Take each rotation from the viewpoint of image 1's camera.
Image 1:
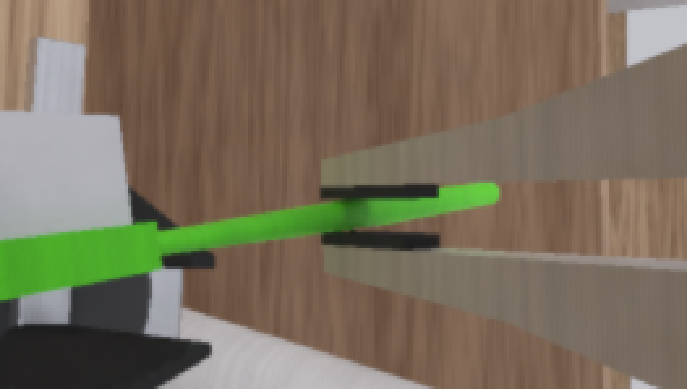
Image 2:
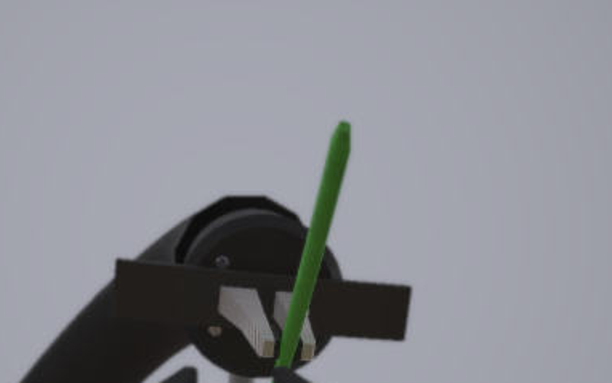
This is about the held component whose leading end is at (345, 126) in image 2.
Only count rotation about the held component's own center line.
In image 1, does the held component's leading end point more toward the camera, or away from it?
Away
